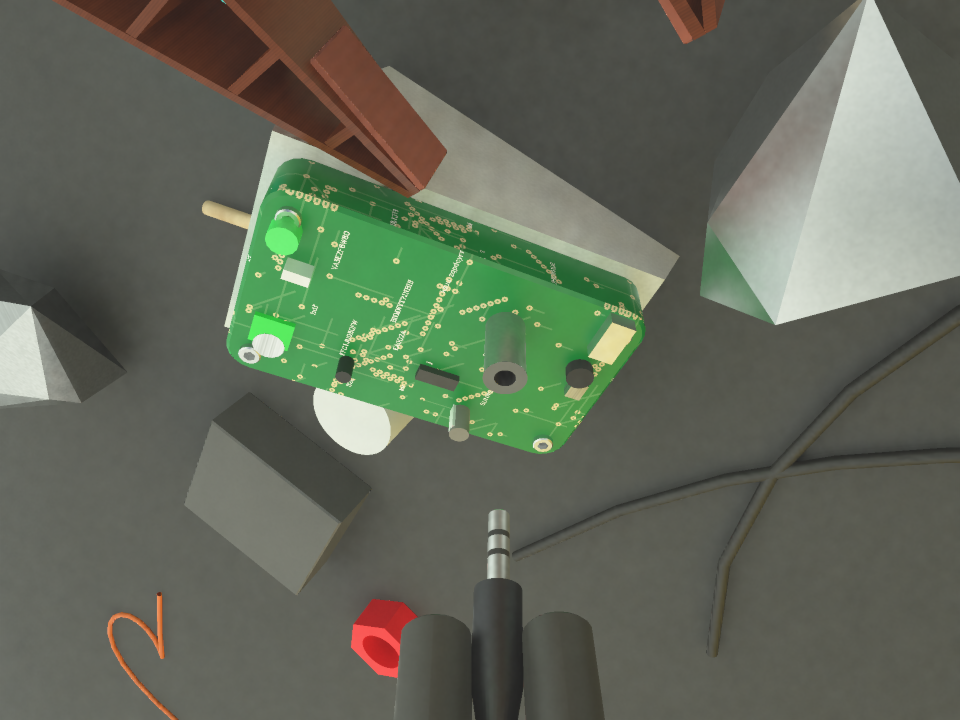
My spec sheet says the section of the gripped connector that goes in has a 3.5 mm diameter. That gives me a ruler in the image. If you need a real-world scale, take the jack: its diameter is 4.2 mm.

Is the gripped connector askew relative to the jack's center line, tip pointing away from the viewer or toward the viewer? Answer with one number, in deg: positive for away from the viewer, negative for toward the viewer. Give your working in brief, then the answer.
Tip at [499, 512]
30 mm back along its center line: [496, 696]
If it were straight, that would be at [496, 693]
The difference has a component of 3.6 px away from the viewer
At about 3.21 px/mm, that's 3.6 / 3.21 = 1.1 mm
Its back end leans asin(1.1 / 30) = 2° that way, so its tip points toward the viewer
So: -2

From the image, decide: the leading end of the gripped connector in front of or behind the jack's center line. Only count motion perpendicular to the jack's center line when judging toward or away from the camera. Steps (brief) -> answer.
Tip at [499, 512], jack at [505, 378]
Gap along the axis ≈ 28.7 mm
Pushed straight in, it lands at [500, 391]
Its miss has a component of 13.1 px away from the viewer
Scale that way ≈ 3.74 px/mm
Offset = 13.1 / 3.74 = 3.5 mm
So: Behind
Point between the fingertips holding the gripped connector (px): [496, 640]
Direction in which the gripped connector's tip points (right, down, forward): [0.03, -0.71, 0.71]
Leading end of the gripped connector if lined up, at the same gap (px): [504, 500]
